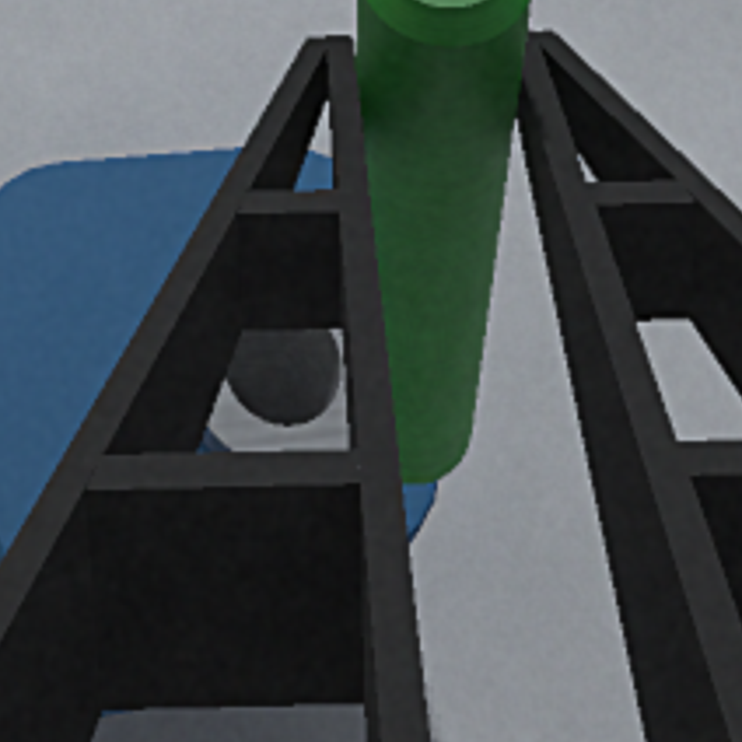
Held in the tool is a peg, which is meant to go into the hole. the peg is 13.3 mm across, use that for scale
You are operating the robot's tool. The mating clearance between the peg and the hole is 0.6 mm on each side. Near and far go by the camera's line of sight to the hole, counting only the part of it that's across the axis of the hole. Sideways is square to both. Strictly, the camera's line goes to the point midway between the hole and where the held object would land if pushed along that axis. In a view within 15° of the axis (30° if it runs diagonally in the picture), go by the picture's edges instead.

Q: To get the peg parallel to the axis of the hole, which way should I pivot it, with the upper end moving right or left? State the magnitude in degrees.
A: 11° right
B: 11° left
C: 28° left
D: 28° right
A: A

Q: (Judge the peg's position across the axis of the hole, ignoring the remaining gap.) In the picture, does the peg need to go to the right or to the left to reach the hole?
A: It needs to go to the left.

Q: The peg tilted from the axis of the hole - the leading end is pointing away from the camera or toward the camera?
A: away

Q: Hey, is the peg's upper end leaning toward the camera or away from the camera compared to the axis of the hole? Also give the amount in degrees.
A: toward, 8°

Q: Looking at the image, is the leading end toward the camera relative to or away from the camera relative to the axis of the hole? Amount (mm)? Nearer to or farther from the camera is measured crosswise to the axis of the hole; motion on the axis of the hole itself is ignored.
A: toward, 4 mm

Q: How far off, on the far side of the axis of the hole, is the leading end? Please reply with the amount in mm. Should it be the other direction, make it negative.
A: -4

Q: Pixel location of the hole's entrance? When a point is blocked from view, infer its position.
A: (282, 360)

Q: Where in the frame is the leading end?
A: (410, 424)

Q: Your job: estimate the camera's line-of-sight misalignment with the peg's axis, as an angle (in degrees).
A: 21°

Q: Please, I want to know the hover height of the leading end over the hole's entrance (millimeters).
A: 12 mm

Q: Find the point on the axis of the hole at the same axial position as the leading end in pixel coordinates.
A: (304, 311)

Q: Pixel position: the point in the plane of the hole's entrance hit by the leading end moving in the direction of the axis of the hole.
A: (382, 470)

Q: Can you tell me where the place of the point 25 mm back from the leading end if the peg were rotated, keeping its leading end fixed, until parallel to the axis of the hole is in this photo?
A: (475, 316)
